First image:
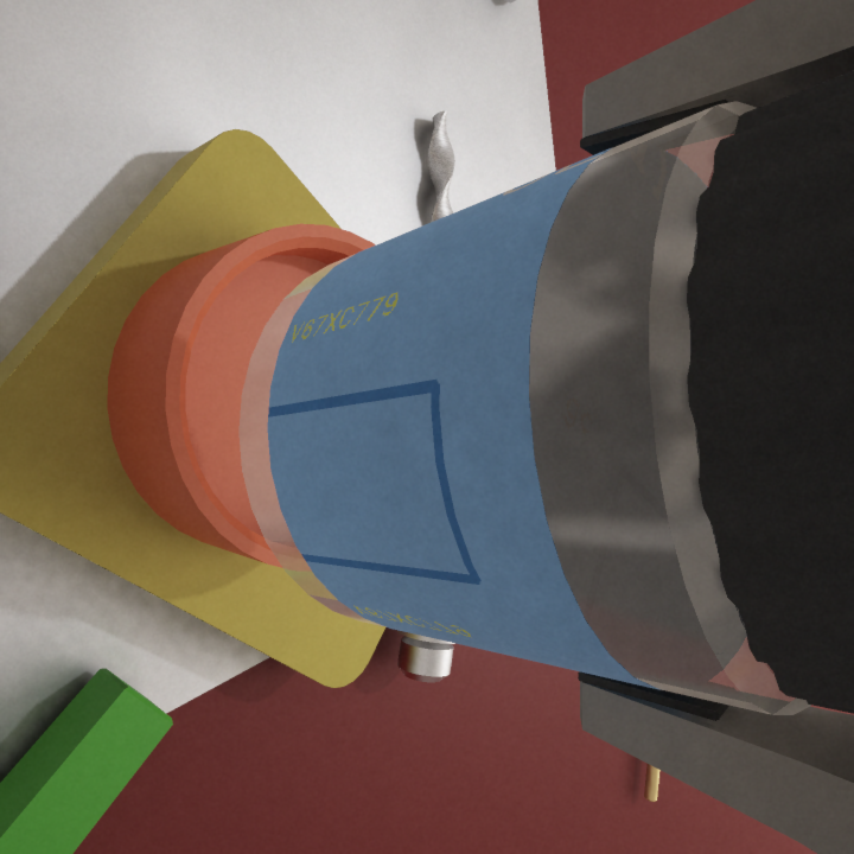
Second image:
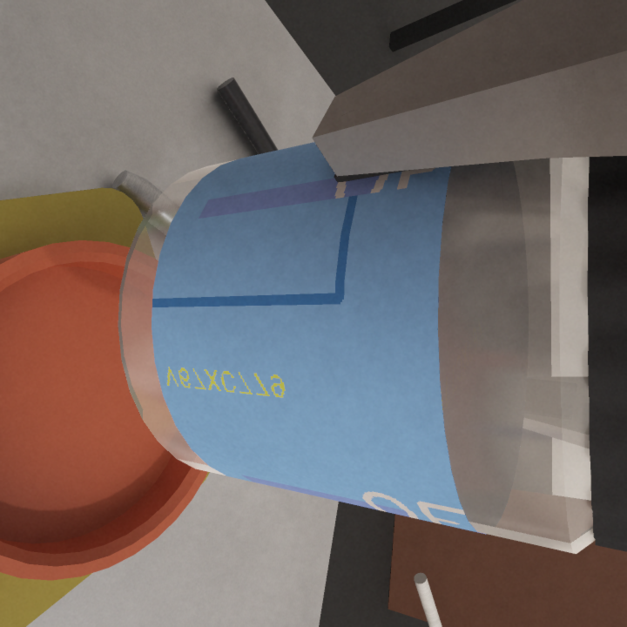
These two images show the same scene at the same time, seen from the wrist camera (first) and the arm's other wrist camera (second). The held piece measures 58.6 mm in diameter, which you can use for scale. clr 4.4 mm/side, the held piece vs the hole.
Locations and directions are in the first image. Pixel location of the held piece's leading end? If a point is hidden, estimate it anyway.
[396, 437]
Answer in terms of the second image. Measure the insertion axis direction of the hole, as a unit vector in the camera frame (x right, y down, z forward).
[-0.81, 0.06, 0.59]
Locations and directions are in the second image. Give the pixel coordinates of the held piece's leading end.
[239, 318]
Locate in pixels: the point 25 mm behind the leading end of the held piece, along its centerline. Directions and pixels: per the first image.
[517, 427]
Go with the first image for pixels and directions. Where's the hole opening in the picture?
[334, 399]
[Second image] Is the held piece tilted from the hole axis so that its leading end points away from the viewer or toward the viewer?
Toward
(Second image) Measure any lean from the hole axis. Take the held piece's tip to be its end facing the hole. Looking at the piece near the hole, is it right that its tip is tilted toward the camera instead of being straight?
Yes
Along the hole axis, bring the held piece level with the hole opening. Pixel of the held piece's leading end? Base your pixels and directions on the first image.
[267, 429]
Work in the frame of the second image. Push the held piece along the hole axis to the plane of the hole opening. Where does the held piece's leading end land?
[123, 327]
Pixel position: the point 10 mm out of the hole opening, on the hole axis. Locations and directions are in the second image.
[133, 403]
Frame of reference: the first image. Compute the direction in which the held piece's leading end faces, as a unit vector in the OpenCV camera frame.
[-0.70, 0.07, 0.71]
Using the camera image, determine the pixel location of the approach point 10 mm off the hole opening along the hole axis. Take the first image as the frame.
[362, 399]
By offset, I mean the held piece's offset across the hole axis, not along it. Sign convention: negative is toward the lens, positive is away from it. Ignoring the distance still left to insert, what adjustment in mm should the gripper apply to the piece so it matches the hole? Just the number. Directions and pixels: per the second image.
-3
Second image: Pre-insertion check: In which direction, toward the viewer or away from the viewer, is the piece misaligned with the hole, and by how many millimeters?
Away from the viewer, 3 mm
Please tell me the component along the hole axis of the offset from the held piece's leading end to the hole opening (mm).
40 mm
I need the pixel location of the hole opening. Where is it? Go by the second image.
[108, 401]
